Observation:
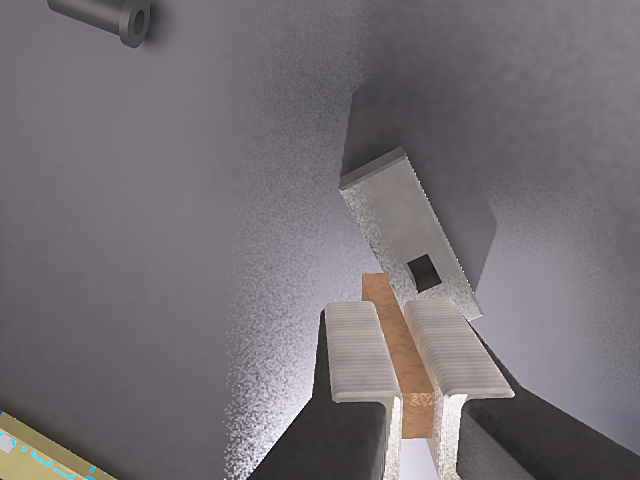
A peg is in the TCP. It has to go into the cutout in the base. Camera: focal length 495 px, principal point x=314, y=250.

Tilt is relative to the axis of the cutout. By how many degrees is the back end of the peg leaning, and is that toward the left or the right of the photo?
6°, toward the right.

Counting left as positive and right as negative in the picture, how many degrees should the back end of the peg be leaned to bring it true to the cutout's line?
6°

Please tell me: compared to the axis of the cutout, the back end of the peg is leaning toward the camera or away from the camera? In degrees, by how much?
2° toward

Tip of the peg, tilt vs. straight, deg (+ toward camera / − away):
-2°

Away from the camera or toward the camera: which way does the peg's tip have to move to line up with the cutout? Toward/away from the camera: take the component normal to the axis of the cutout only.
away

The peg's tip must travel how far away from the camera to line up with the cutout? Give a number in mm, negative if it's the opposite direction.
+3

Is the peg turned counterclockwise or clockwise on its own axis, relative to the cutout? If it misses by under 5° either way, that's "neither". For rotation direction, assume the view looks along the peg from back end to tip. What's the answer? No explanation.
clockwise
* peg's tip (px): x=373, y=289
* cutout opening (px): x=422, y=273
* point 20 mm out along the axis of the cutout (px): x=434, y=312
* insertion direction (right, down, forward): [0.08, -0.38, 0.92]
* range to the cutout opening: 13.1 cm
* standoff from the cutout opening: 10 mm
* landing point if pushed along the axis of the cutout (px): x=372, y=272
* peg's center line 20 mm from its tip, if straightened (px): x=376, y=333
